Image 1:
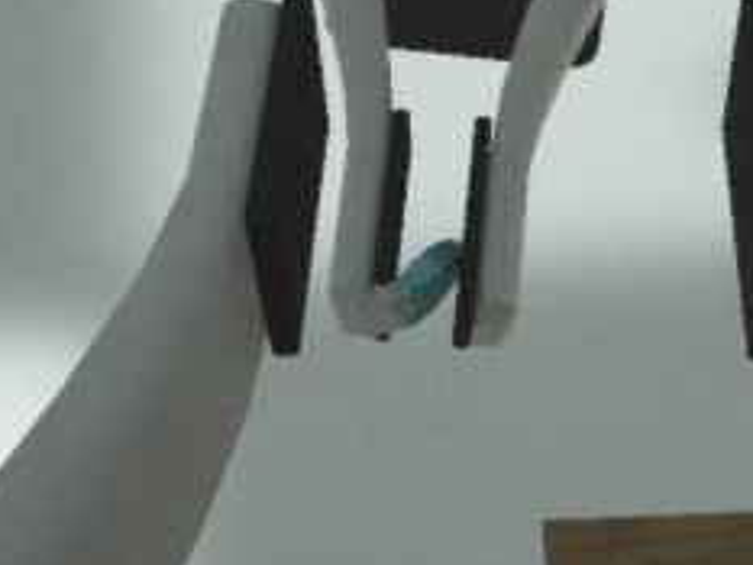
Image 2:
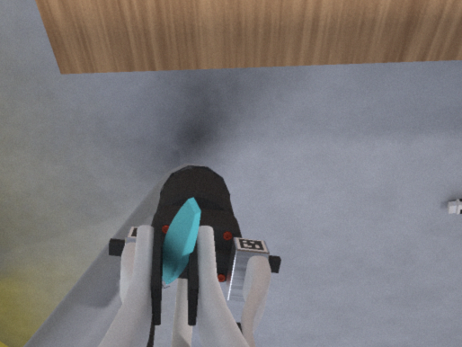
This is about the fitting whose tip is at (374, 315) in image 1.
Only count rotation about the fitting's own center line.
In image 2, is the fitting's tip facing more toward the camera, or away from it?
Away

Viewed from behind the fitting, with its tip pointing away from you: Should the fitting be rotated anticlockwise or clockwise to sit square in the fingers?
Clockwise

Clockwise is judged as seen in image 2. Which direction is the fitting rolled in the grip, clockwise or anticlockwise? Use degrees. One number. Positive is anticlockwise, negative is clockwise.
26

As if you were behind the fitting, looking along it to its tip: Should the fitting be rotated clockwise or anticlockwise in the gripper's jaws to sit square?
Clockwise

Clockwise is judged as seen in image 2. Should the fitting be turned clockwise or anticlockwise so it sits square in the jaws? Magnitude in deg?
26° clockwise
